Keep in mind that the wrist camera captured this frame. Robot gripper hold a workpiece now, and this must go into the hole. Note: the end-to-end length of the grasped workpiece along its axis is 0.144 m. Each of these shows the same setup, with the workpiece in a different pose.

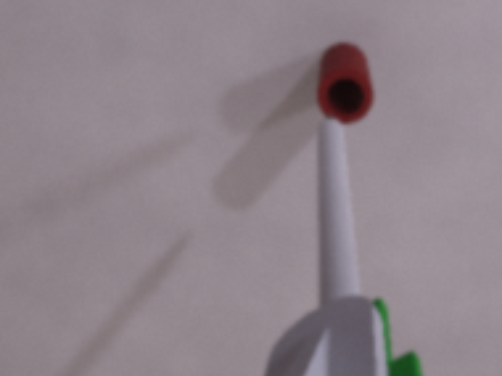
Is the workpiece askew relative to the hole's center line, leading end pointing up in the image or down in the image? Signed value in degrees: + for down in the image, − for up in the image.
-2
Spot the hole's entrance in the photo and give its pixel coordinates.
(345, 96)

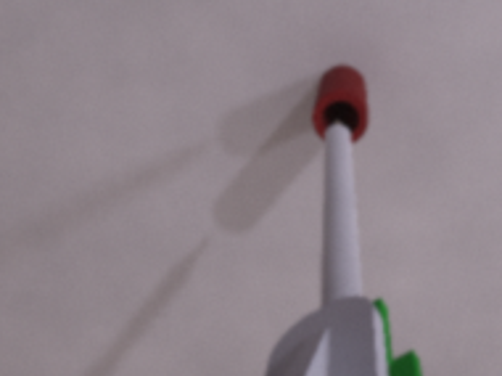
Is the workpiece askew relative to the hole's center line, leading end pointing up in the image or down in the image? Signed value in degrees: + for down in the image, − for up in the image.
-3
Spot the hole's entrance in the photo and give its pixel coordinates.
(340, 119)

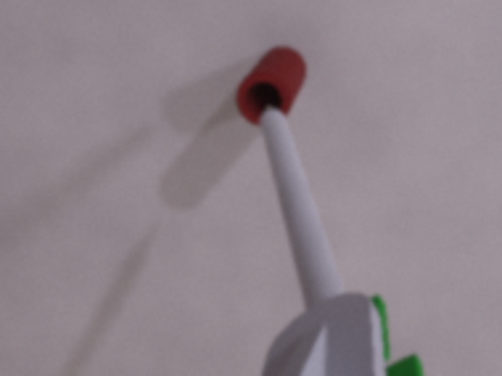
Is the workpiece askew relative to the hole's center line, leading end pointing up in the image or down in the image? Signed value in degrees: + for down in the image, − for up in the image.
-3
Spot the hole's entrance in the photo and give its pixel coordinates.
(263, 100)

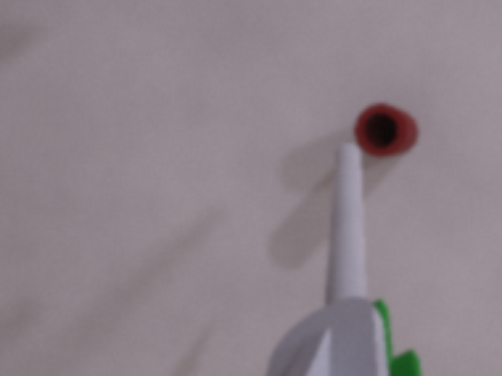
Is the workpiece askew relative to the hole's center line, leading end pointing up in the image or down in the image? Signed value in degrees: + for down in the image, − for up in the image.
-16
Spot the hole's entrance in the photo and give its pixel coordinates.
(380, 130)
